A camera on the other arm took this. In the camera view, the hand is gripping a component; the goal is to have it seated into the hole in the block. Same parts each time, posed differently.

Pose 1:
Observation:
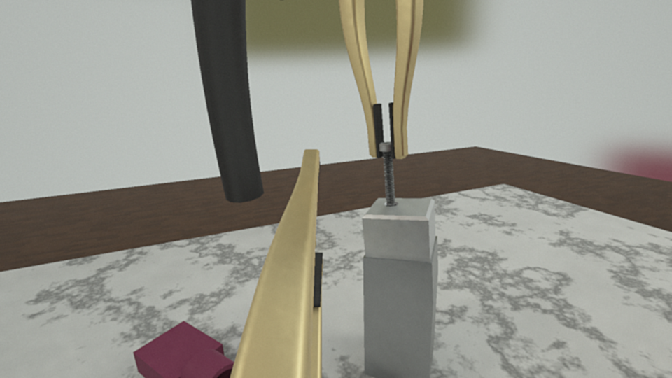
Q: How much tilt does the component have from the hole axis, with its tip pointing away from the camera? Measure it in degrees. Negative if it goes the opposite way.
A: 0
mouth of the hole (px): (391, 203)
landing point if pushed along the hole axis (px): (390, 204)
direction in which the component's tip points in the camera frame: [0.10, 0.96, 0.26]

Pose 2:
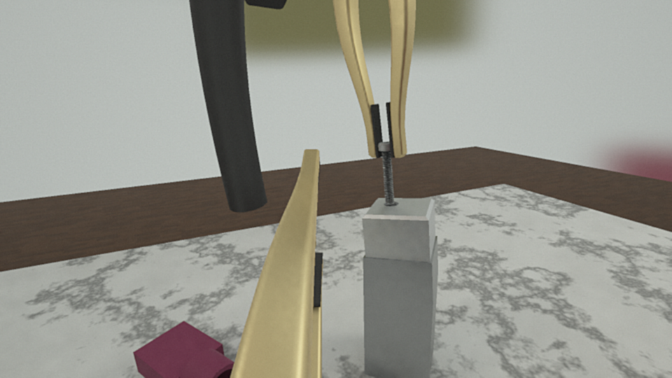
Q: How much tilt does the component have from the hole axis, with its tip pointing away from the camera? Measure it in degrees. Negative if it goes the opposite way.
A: 0
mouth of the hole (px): (391, 203)
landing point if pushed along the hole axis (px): (389, 203)
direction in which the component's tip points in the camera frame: [0.11, 0.96, 0.26]

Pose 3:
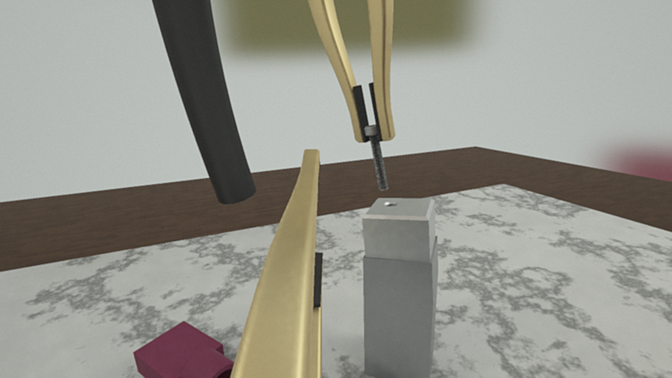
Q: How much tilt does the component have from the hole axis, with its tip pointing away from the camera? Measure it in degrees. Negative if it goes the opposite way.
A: 4
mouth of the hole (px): (391, 203)
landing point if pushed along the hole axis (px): (384, 207)
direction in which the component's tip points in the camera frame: [0.22, 0.93, 0.30]

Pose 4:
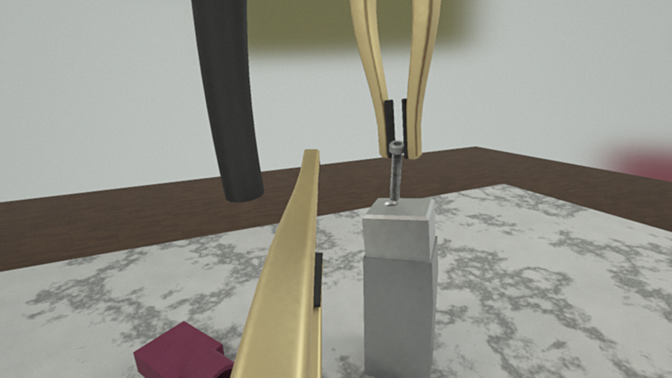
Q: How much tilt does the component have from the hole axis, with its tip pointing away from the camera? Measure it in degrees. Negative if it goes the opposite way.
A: 20
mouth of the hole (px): (391, 203)
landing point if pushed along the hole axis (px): (394, 204)
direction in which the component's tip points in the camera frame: [0.06, 0.81, 0.58]

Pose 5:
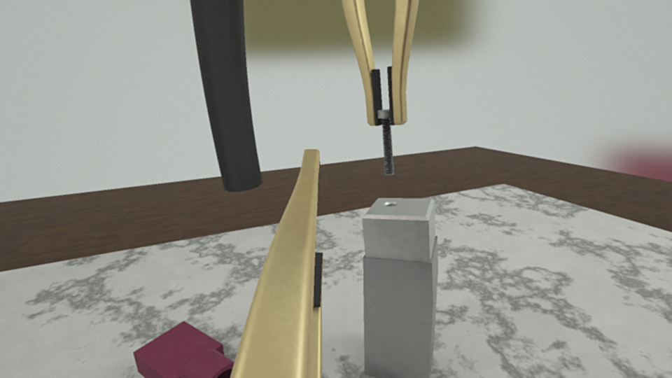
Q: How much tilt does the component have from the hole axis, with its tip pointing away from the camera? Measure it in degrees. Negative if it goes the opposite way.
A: 0
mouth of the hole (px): (391, 203)
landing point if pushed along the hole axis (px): (391, 203)
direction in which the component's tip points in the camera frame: [0.10, 0.96, 0.26]

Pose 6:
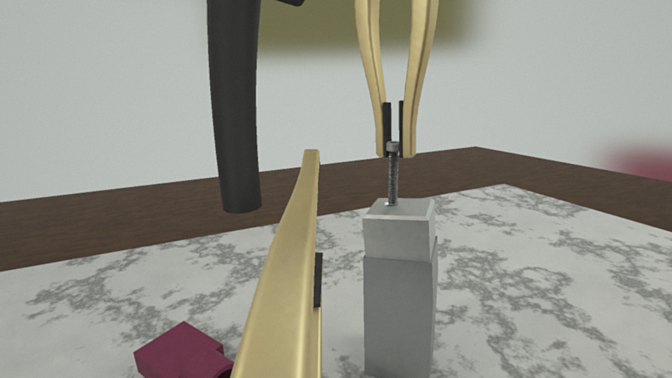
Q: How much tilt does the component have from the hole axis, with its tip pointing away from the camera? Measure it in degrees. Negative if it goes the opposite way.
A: 4
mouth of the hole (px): (391, 203)
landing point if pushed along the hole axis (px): (392, 204)
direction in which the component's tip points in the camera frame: [0.03, 0.94, 0.33]

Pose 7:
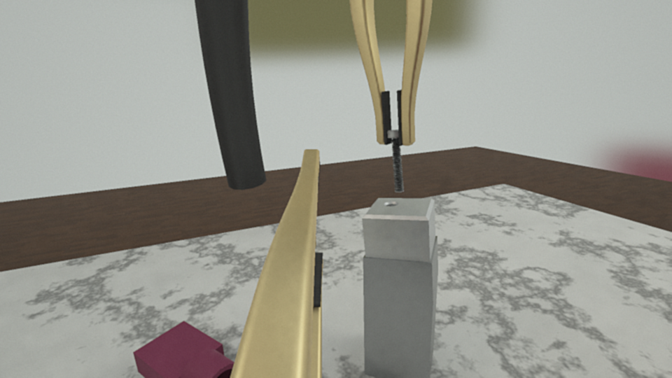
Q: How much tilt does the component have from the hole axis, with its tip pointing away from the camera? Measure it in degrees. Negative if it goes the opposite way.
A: -4
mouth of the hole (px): (391, 203)
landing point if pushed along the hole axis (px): (399, 201)
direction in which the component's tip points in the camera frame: [0.11, 0.98, 0.19]

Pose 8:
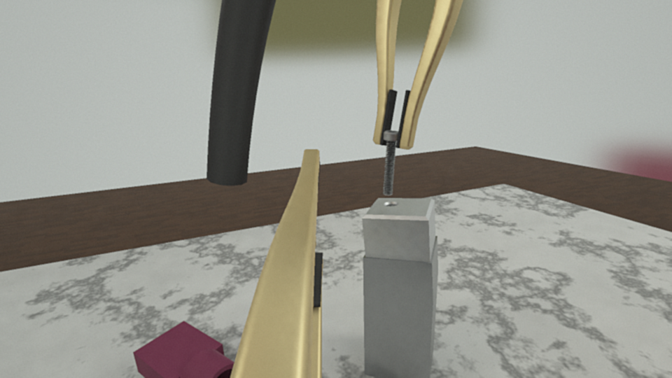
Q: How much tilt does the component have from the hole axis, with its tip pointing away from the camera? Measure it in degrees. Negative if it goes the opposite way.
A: 5
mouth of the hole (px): (391, 203)
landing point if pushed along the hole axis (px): (388, 205)
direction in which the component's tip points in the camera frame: [-0.01, 0.93, 0.36]
